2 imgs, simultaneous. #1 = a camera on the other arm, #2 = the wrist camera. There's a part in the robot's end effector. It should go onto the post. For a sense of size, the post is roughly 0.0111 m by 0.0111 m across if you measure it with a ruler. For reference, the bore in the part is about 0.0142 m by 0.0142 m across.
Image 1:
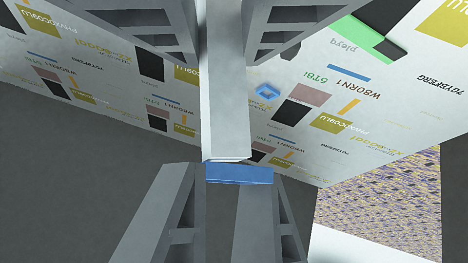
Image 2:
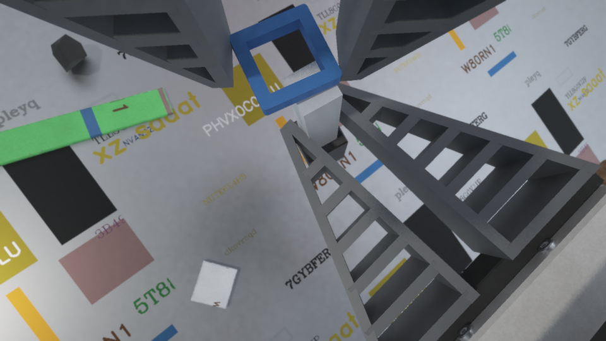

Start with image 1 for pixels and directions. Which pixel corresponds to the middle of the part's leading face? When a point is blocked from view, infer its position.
x=228, y=167
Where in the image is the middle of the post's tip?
x=225, y=159
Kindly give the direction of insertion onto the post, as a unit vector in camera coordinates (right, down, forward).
[-0.05, -0.98, 0.20]
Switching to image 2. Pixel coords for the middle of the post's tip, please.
x=312, y=86
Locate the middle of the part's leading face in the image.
x=285, y=63
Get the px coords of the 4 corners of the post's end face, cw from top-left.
x=282, y=78, x=321, y=57, x=342, y=94, x=303, y=116
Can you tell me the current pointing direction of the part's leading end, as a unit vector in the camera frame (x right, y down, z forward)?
[-0.02, 0.17, 0.99]
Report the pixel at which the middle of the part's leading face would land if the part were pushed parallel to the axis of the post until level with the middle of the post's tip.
x=286, y=66
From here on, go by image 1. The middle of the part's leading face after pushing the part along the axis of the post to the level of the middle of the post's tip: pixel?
x=228, y=162
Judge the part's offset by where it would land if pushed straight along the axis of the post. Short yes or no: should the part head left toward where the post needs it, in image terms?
Yes
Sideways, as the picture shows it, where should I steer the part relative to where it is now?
Further left
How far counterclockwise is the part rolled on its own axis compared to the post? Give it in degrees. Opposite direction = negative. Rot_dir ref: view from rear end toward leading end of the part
-3.1
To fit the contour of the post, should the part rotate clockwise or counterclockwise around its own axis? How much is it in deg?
3.1 degrees counterclockwise
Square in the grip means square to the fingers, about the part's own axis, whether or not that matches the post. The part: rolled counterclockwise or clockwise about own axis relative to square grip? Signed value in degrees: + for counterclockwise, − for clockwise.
21.7
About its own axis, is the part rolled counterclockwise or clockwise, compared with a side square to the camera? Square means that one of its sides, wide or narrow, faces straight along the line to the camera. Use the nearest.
Clockwise
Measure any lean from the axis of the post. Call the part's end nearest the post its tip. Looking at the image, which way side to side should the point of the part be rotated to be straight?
Left
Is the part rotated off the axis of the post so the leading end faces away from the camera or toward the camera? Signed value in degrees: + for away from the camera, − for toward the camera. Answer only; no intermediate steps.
0.7
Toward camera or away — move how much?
8.6 mm toward the camera.
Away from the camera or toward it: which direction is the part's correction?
Toward the camera.
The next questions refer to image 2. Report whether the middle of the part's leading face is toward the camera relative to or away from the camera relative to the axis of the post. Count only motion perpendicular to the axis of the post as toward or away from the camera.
Away
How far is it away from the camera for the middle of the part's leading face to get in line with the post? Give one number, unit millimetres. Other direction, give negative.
-6.7
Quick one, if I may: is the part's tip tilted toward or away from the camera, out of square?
Toward
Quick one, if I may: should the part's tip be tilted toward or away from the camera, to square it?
Away
